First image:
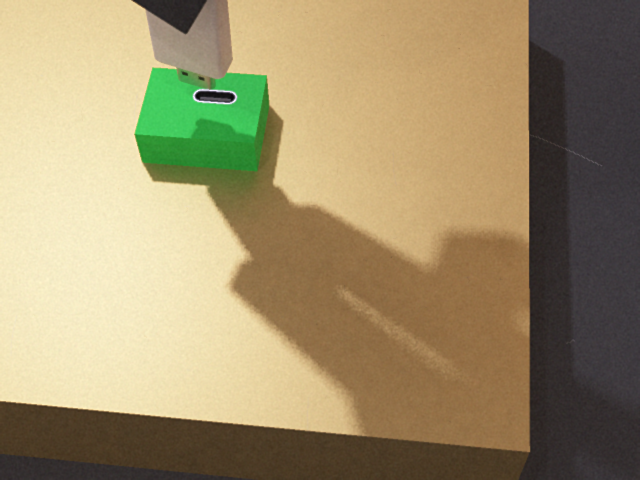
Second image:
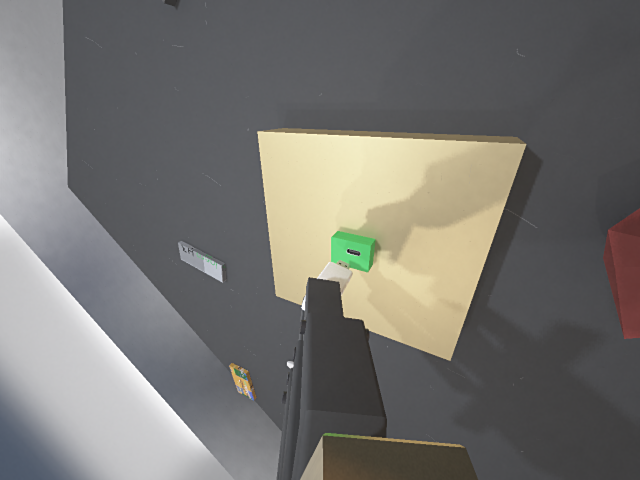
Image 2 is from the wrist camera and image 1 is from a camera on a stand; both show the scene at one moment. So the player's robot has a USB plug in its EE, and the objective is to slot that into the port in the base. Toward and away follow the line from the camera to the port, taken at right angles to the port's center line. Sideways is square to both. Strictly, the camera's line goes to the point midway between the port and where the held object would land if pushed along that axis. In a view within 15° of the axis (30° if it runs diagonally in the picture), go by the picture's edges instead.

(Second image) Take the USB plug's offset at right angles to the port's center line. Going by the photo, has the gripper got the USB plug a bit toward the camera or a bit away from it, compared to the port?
A bit away from the camera, 4 mm.
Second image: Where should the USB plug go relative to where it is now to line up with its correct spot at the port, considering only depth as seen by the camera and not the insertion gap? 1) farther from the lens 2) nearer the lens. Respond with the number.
2
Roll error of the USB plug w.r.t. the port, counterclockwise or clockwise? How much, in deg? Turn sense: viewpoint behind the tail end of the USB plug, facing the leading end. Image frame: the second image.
13° clockwise
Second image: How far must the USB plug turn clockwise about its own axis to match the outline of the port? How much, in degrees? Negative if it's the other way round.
-13
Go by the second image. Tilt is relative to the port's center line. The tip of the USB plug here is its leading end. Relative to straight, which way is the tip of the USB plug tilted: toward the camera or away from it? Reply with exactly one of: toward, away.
toward
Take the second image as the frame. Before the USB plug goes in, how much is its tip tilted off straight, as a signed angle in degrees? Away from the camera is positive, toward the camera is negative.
-2°
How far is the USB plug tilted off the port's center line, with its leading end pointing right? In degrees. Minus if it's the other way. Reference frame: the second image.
-4
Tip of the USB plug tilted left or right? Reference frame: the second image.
Left
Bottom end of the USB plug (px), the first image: (197, 81)
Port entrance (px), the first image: (215, 96)
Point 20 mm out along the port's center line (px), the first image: (204, 29)
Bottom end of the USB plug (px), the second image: (344, 263)
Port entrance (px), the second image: (353, 252)
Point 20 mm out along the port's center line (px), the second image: (340, 268)
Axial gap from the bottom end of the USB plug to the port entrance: 8 mm
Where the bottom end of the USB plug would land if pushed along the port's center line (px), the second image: (349, 256)
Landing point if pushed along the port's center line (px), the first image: (201, 109)
